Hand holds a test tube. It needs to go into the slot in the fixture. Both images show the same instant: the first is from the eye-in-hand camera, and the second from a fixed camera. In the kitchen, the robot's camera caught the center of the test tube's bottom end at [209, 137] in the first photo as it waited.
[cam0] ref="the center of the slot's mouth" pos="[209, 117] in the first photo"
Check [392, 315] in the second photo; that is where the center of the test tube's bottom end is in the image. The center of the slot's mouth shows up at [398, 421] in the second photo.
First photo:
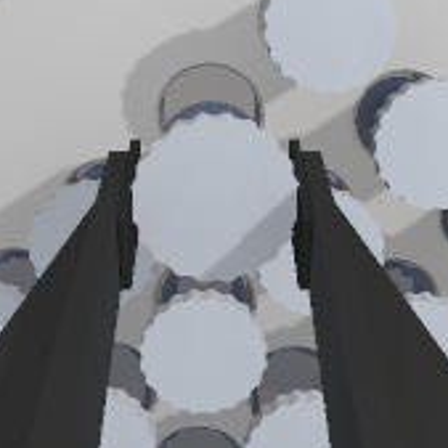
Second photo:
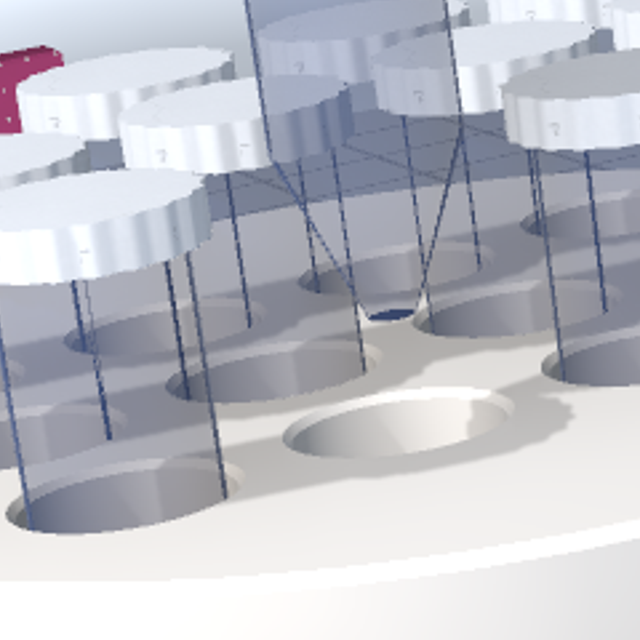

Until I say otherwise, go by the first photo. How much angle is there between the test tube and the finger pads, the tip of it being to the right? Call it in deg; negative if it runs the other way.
-1
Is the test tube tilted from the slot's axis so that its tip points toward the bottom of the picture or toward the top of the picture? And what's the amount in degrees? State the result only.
1 deg up
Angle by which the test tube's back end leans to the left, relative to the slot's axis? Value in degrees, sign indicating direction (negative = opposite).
-1
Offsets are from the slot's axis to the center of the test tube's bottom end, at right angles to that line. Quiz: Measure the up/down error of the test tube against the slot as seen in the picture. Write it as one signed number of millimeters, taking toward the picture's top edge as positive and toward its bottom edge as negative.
-3 mm
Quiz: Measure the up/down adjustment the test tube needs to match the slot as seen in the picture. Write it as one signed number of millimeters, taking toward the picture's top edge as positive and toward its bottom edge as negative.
+3 mm
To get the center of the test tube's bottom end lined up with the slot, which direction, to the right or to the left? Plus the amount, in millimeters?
0 mm
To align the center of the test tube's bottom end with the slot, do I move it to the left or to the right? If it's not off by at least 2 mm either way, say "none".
none
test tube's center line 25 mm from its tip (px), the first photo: [211, 157]
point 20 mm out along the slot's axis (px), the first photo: [209, 128]
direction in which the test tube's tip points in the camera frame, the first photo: [-0.02, -0.16, 0.99]
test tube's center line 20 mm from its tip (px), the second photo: [368, 156]
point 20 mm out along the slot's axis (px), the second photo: [376, 265]
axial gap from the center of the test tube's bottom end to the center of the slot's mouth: 13 mm
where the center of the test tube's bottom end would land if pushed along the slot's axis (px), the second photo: [406, 413]
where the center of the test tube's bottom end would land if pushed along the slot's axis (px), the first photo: [209, 130]
